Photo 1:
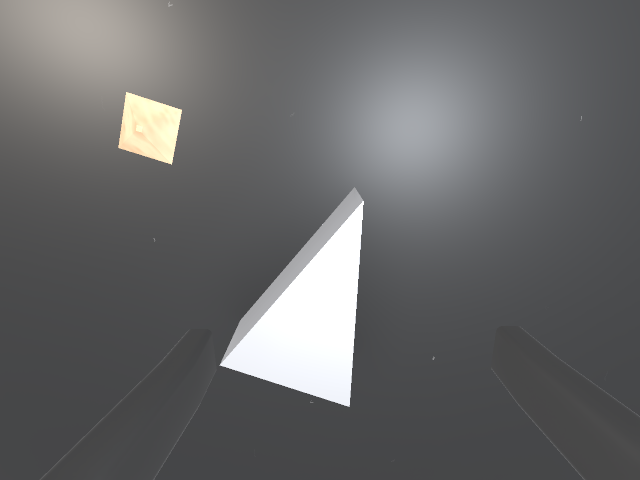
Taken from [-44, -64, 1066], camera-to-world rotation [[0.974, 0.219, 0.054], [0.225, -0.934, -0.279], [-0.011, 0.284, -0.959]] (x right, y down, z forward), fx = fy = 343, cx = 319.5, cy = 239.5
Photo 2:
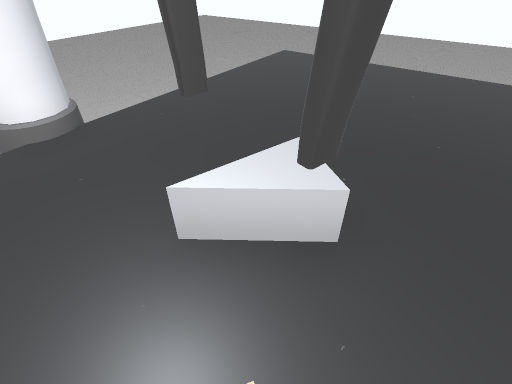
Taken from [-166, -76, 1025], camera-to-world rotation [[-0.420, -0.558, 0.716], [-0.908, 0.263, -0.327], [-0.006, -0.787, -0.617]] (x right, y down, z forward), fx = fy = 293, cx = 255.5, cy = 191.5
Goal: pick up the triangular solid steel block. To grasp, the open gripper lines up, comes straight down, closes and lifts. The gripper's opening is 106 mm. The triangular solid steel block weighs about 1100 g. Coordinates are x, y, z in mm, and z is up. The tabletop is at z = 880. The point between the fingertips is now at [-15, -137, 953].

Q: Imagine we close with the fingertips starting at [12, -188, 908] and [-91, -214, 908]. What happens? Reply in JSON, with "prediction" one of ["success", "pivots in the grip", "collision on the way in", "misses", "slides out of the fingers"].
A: {"prediction": "slides out of the fingers"}
